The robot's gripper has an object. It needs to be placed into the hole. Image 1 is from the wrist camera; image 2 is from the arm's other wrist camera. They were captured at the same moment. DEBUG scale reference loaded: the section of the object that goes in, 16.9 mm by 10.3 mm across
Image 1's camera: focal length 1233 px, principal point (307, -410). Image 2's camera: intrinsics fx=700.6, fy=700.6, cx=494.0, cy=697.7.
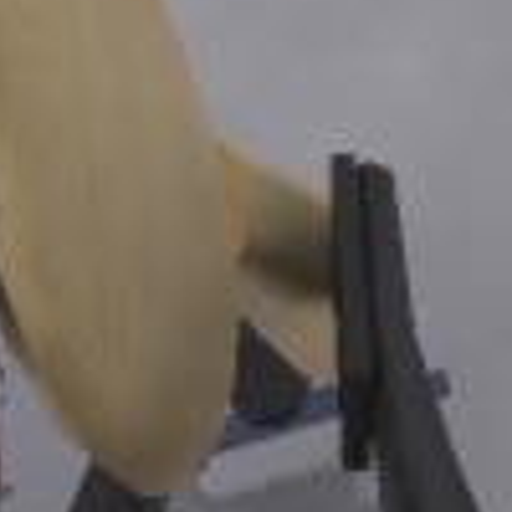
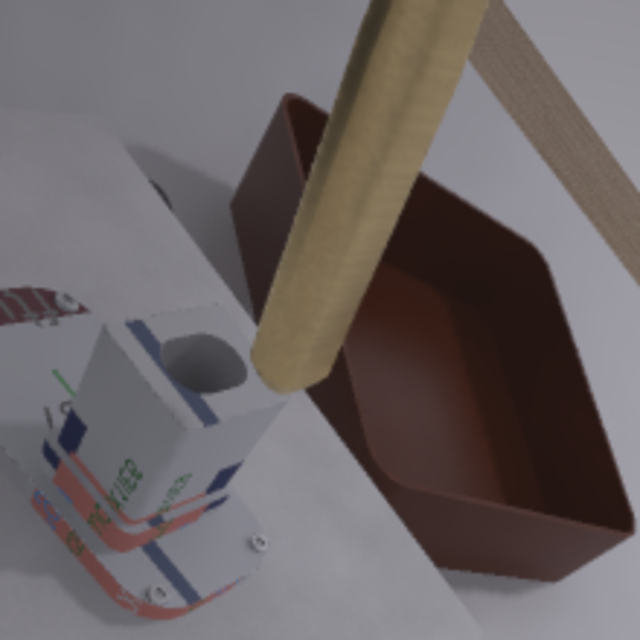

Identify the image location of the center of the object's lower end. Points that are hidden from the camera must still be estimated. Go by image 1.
(377, 317)
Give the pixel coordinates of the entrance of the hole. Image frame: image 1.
(262, 348)
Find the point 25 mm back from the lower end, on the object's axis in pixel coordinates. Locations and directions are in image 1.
(357, 304)
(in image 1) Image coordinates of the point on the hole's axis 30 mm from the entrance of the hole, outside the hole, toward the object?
(265, 321)
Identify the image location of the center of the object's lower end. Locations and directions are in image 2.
(284, 379)
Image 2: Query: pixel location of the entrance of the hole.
(205, 363)
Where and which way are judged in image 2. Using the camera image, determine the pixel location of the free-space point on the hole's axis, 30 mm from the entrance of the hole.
(271, 248)
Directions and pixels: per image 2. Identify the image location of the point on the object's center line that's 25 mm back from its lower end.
(332, 257)
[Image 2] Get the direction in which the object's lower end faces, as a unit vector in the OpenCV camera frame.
[-0.53, 0.47, 0.71]
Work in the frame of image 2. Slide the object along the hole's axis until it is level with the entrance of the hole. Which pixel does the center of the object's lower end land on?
(249, 429)
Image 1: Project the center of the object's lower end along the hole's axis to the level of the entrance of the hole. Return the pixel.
(368, 332)
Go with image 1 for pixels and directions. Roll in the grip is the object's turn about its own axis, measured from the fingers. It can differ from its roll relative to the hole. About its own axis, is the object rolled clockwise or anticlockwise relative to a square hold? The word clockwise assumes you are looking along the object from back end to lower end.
anticlockwise
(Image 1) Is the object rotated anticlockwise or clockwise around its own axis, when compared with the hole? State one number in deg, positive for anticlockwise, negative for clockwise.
0
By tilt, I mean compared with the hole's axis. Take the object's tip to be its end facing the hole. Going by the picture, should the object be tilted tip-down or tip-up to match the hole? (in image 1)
tip-down
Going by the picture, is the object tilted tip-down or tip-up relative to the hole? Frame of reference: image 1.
tip-up
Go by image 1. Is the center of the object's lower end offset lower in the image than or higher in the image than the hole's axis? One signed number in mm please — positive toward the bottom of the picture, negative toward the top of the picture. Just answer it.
-2
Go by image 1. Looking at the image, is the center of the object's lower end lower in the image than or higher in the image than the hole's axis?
higher
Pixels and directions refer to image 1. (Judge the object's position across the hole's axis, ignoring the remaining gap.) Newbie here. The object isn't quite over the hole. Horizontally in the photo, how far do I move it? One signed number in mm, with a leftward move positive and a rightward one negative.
+15 mm
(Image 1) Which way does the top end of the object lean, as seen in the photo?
Left
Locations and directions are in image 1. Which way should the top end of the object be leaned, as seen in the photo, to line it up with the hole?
Right
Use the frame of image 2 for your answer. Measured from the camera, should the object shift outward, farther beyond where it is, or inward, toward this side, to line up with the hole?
Outward
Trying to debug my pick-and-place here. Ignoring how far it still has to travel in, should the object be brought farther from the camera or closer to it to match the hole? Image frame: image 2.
Farther
